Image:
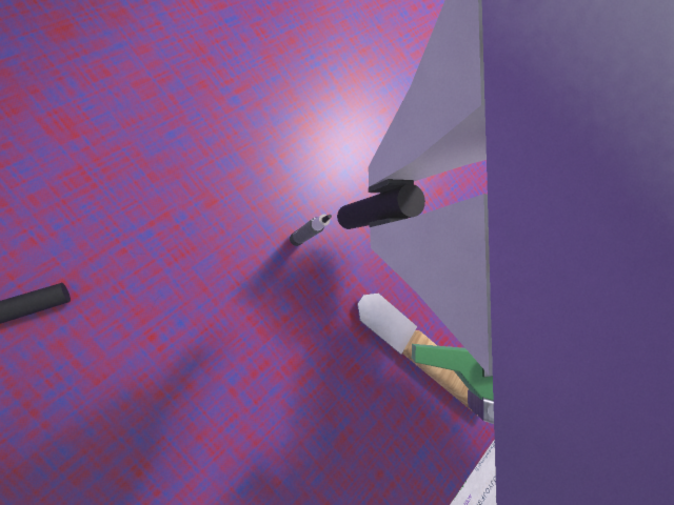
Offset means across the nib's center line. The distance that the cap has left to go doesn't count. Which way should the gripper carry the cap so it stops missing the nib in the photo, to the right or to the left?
It should carry it to the right.

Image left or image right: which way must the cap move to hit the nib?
Image right

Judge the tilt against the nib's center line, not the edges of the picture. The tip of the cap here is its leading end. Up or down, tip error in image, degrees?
Up 7°

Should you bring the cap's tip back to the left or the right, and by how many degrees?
The right, 2°

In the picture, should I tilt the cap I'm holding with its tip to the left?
No

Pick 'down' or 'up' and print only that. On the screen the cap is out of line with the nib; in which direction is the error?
down

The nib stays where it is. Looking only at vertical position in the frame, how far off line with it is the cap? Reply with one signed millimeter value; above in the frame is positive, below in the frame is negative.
-7.2 mm

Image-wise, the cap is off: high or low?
Low
